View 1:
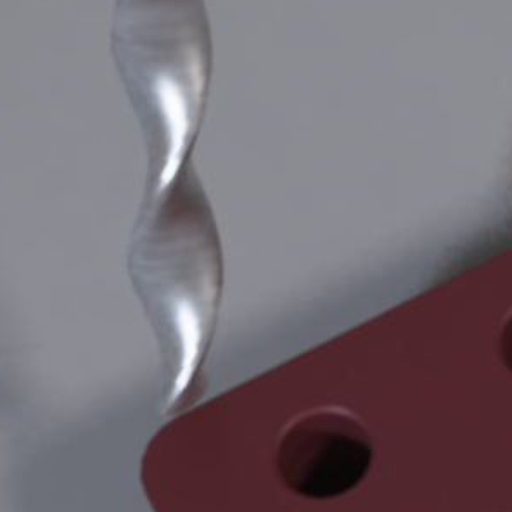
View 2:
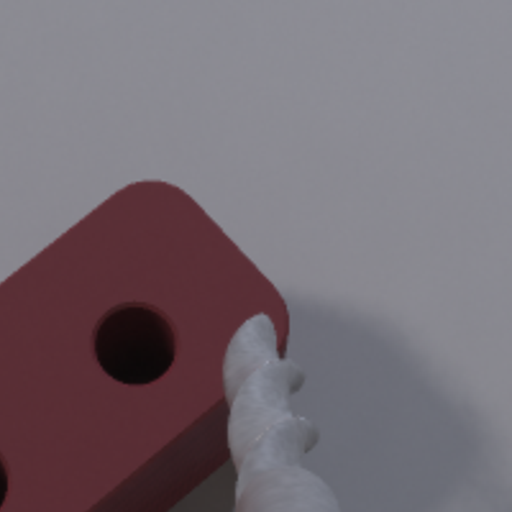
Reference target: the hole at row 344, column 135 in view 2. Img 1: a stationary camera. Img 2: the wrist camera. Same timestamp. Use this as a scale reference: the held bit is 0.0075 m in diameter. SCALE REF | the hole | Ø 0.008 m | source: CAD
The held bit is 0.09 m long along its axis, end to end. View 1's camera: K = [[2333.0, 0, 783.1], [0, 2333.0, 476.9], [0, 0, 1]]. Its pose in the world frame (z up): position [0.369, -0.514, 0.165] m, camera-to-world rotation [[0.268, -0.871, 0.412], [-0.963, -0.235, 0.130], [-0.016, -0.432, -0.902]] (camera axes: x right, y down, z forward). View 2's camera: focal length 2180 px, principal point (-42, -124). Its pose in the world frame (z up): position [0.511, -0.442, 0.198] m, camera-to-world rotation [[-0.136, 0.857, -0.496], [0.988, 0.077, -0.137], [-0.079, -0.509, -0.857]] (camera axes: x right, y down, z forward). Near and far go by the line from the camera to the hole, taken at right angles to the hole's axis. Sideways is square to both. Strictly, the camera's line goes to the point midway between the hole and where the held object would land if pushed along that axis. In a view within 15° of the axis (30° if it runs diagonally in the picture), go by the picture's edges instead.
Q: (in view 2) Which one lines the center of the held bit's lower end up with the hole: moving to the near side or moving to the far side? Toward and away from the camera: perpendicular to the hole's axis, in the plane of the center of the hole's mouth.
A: Far side
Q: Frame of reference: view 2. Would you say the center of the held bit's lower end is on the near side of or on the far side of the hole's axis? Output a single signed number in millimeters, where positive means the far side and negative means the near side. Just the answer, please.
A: -1
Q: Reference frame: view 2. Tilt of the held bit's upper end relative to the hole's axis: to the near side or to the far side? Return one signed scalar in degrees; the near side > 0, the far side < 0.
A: 32
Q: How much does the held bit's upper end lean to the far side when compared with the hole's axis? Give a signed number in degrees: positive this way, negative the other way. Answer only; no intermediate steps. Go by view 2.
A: -32
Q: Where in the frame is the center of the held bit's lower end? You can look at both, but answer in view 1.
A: (183, 393)
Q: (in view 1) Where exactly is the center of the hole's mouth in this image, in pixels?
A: (323, 452)
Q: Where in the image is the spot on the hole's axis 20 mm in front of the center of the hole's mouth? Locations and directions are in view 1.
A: (272, 336)
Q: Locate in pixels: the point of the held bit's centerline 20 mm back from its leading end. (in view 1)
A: (169, 176)
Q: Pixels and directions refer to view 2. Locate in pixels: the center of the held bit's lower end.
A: (259, 352)
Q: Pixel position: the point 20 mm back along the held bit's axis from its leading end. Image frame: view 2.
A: (268, 407)
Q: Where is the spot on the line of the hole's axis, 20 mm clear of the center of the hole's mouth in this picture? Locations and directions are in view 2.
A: (133, 272)
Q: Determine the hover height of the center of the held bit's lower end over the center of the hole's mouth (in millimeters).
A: 4 mm
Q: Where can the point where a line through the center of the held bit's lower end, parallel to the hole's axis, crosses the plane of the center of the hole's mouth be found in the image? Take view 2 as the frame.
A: (257, 363)
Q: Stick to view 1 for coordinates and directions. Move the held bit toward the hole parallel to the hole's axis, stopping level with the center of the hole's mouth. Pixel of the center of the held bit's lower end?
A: (193, 412)
